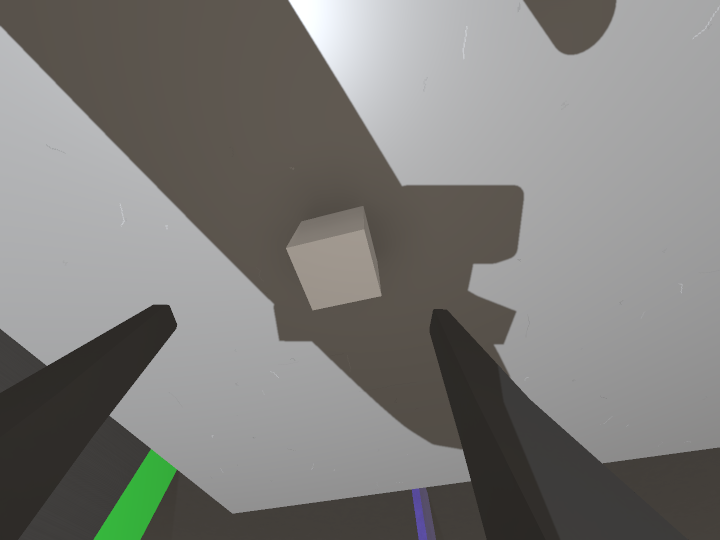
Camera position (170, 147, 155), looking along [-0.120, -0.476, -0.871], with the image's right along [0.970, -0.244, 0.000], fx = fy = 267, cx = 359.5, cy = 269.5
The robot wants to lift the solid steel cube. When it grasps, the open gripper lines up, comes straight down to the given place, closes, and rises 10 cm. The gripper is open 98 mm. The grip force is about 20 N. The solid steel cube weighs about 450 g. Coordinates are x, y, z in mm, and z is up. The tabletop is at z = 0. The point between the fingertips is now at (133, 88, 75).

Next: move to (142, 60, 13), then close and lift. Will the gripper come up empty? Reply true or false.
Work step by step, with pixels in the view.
Open fingertips: (271, 284) and (427, 287)
Their height above the table: 13 mm
Way in: clear.
The fingers overlap it by 25 mm from their tips.
They meet a corner or a slope.
That's too steep for friction to hold.
Answer: true

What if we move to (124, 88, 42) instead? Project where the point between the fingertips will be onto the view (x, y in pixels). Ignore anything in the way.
(297, 277)

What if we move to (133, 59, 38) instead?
(333, 314)
